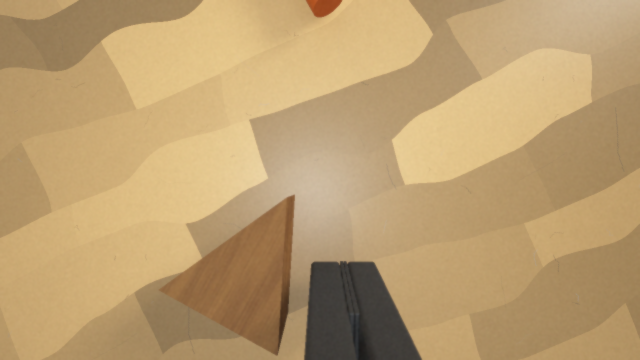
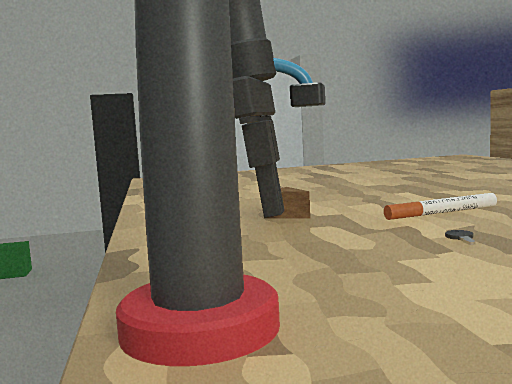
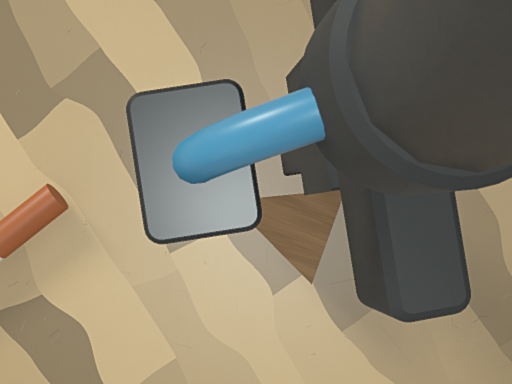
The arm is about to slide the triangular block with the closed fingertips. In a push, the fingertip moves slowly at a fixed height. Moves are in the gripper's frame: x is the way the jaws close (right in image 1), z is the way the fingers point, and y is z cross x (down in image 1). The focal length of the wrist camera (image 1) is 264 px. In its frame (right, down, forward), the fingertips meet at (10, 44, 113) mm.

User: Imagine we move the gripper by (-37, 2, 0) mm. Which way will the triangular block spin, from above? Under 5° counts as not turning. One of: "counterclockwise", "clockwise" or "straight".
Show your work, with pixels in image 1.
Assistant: The push goes from (342, 283) to (257, 287).
In image 1, it goes mostly left.
The center of mass is at (252, 266). Projected to the push's height, it's at (255, 262).
The push's line passes below the center of mass.
Pushing left, below the center of mass, turns it clockwise.
Answer: clockwise

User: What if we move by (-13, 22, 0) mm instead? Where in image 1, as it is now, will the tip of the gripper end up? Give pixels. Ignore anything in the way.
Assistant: (313, 331)

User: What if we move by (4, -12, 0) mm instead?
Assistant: (351, 256)

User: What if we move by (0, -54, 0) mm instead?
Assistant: (344, 155)

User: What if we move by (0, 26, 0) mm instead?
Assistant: (342, 340)

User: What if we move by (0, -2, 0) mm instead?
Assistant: (343, 277)

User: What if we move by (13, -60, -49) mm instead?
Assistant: (421, 133)
